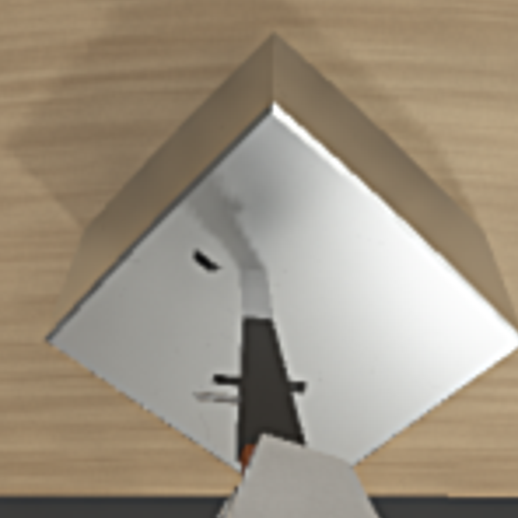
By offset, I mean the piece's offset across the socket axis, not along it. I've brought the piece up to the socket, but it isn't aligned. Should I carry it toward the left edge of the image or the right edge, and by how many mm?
The left edge, 8 mm
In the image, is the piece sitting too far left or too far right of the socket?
Right
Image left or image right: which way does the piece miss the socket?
Image right
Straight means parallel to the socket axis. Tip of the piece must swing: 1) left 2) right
2
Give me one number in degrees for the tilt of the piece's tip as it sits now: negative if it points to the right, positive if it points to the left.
+5°
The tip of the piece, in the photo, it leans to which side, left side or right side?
left
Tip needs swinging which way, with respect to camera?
Away from the camera.
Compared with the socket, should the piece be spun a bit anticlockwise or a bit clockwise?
clockwise
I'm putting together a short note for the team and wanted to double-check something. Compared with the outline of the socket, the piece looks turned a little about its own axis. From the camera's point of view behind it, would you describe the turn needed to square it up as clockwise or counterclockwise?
Clockwise
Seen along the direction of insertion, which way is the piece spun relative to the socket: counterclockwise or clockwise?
It's spun counterclockwise.
